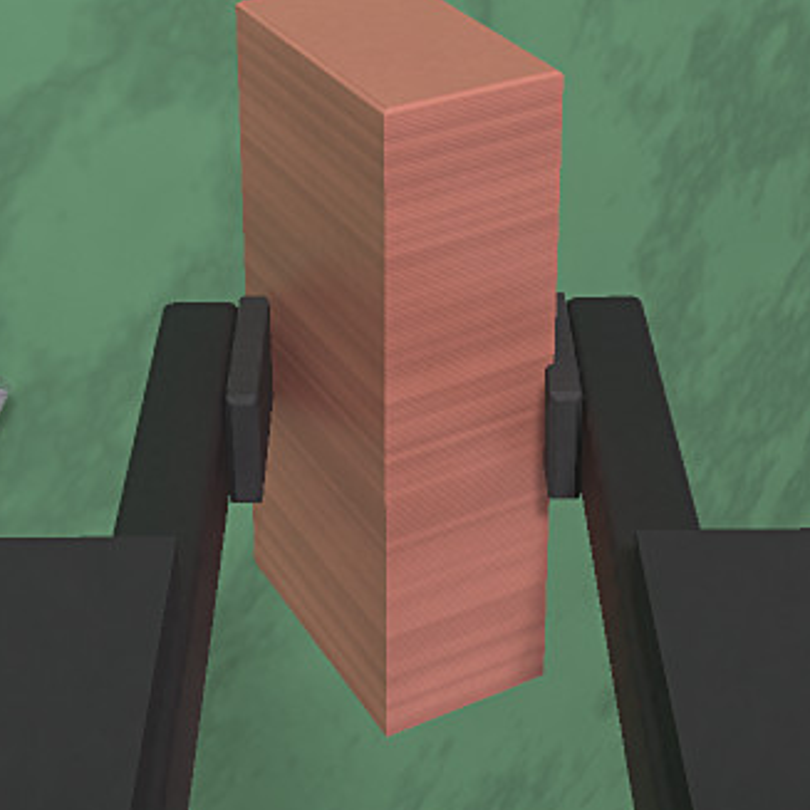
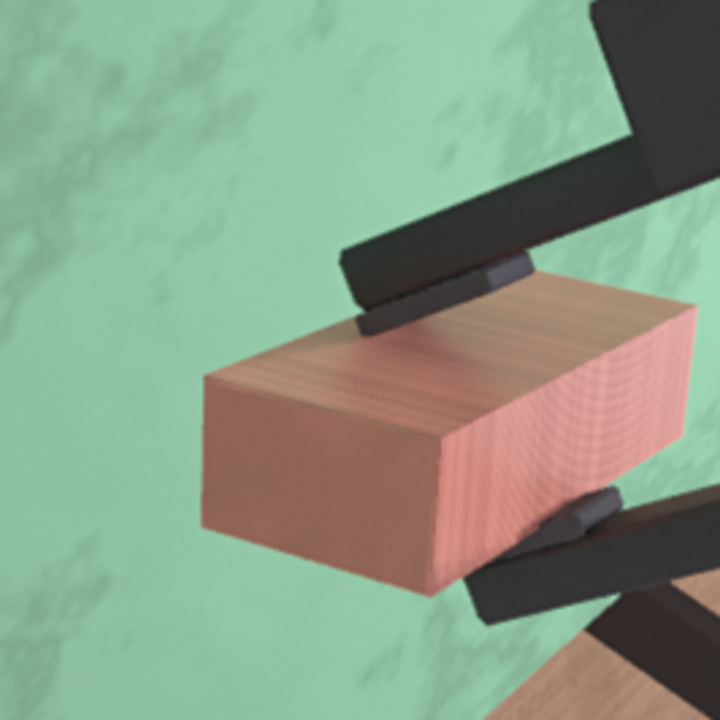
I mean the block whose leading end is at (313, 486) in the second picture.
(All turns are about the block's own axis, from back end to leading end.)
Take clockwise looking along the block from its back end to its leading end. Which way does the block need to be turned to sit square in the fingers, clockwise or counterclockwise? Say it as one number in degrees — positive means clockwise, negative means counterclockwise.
28.7

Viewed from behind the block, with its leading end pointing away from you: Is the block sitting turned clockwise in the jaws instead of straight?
no

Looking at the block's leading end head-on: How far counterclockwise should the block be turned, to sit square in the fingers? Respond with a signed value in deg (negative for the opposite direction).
28.7

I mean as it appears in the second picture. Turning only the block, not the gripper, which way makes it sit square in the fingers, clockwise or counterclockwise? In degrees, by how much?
counterclockwise, 28.7 degrees
